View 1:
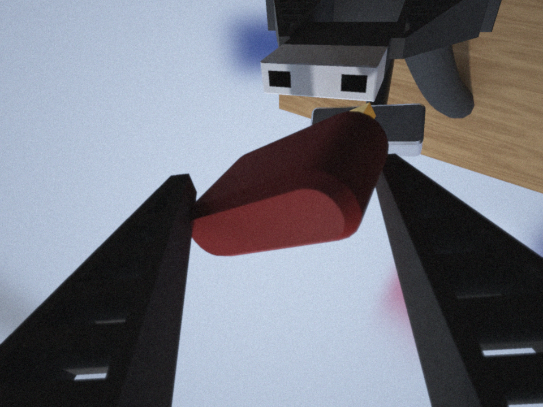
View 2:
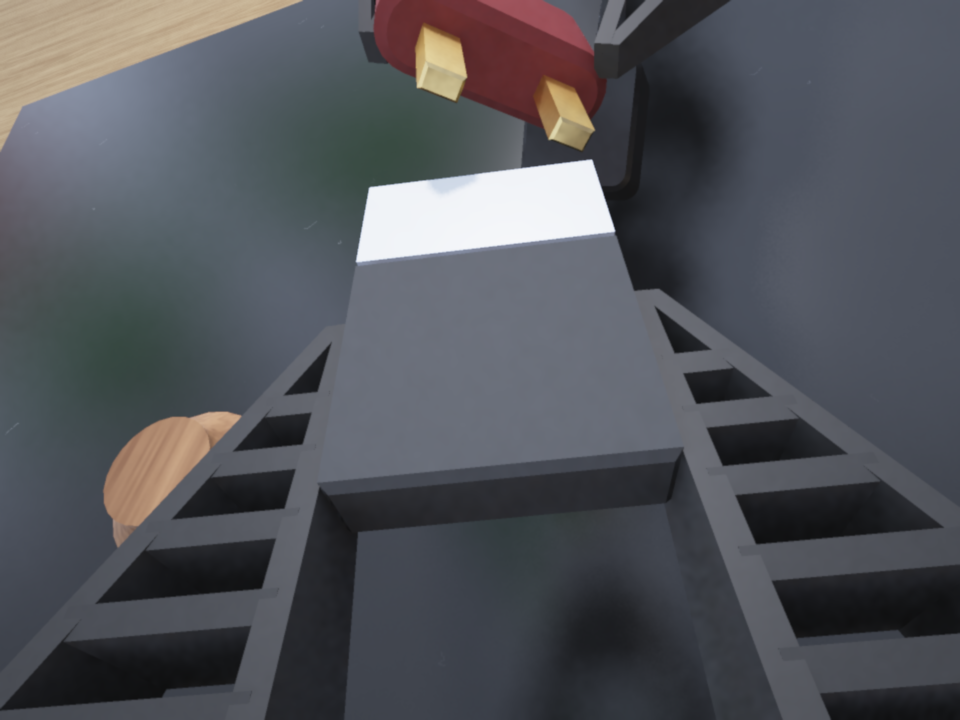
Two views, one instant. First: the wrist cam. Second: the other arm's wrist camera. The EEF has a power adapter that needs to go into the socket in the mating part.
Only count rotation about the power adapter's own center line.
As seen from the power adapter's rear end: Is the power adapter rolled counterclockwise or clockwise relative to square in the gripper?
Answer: Counterclockwise
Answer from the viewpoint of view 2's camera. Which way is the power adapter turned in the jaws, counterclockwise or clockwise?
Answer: Clockwise
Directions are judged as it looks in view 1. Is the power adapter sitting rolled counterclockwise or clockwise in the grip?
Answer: Counterclockwise
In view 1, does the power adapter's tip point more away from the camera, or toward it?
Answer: Away
